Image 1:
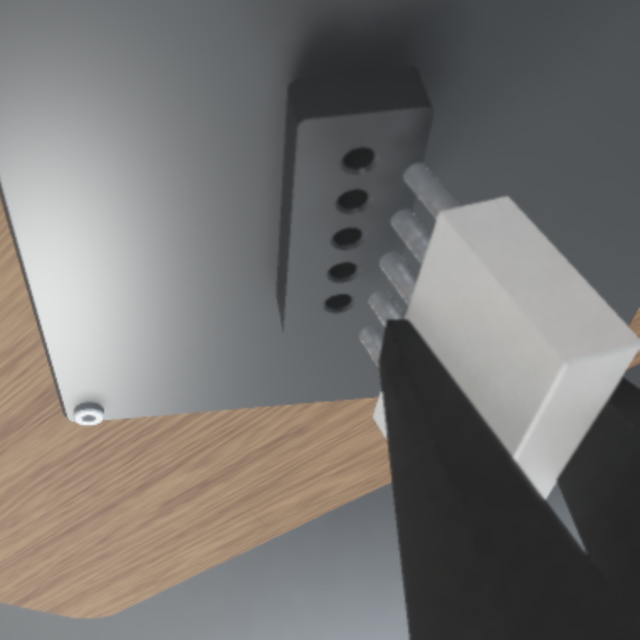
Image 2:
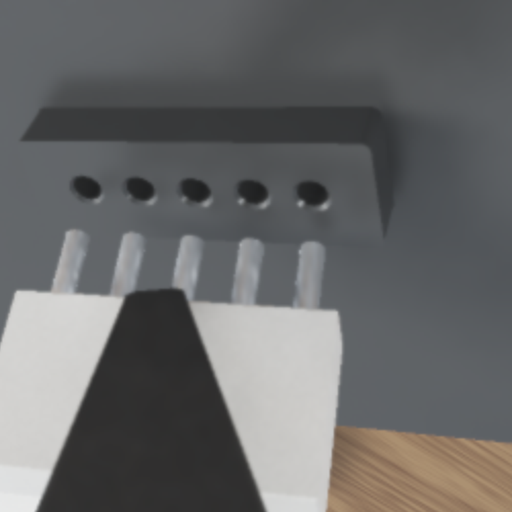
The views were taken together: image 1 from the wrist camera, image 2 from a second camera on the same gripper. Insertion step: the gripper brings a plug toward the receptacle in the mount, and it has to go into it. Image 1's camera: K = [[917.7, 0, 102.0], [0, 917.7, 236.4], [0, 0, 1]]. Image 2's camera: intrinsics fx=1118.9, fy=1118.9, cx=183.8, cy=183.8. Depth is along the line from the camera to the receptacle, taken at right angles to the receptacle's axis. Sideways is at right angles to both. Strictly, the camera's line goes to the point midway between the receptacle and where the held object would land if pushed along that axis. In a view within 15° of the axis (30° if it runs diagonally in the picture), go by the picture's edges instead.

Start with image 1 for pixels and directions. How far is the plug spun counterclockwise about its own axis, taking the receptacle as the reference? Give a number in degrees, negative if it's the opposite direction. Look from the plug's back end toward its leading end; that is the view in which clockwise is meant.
-6
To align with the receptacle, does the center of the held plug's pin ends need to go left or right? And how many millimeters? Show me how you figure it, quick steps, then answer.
Leading end at (389, 259), receptacle at (348, 238)
Gap along the axis ≈ 4.3 mm
Pushed straight in, it lands at (382, 235)
Its miss has a component of 33.6 px right
Scale that way ≈ 7.19 px/mm
Offset = 33.6 / 7.19 = 4.7 mm
Final answer: left, 4.7 mm
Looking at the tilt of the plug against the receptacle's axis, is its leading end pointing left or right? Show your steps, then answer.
Leading end at (389, 259)
30 mm back along its center line: (515, 432)
If it were straight, that would be at (447, 453)
The difference has a component of 71.5 px right
At about 8.86 px/mm, that's 71.5 / 8.86 = 8.1 mm
Its back end leans asin(8.1 / 30) = 16° that way, so its leading end points left
Final answer: left
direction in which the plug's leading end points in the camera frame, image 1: [-0.28, -0.67, 0.69]
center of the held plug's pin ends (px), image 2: (192, 242)
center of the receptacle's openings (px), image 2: (194, 193)
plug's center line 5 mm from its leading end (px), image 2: (186, 274)
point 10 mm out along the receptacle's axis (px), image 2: (171, 243)
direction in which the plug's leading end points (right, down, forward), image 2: [0.17, -0.81, 0.56]
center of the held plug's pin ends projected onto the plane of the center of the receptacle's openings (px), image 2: (202, 220)
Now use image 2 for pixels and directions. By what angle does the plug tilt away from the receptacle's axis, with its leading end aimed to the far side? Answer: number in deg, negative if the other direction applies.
-11
